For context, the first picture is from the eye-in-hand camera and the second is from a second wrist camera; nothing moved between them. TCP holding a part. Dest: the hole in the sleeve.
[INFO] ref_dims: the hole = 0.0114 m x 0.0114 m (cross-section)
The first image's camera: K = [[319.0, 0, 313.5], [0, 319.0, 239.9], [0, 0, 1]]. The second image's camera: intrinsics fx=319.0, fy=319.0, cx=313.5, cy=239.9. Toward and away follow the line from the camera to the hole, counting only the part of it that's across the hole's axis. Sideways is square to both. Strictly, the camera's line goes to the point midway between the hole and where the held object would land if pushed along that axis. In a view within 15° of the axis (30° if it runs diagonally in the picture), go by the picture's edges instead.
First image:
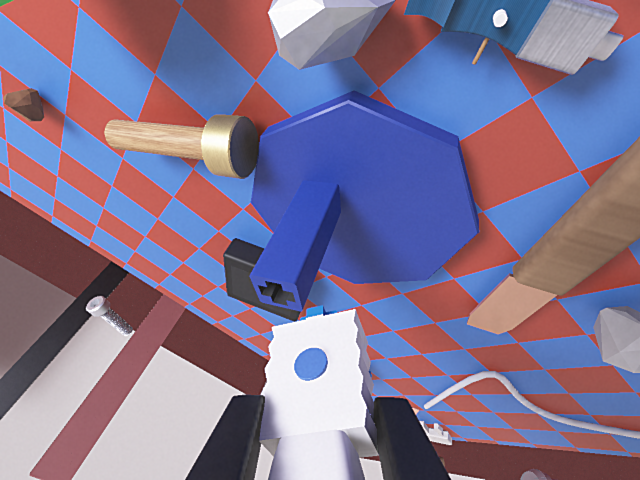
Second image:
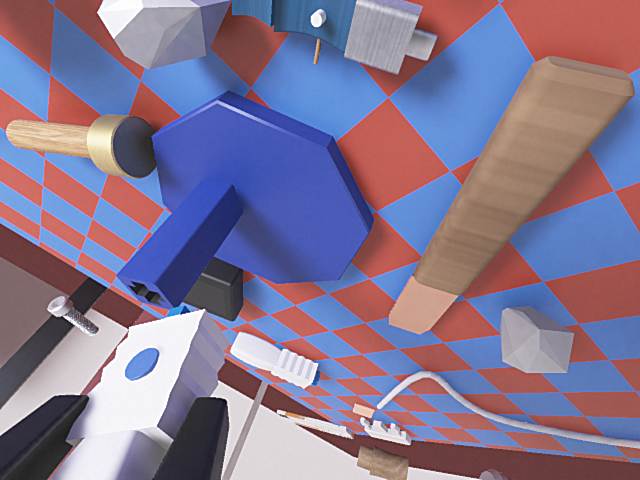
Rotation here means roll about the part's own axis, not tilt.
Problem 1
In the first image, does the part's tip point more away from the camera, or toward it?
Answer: away
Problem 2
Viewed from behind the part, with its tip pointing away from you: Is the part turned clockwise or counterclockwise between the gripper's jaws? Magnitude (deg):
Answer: 18° counterclockwise
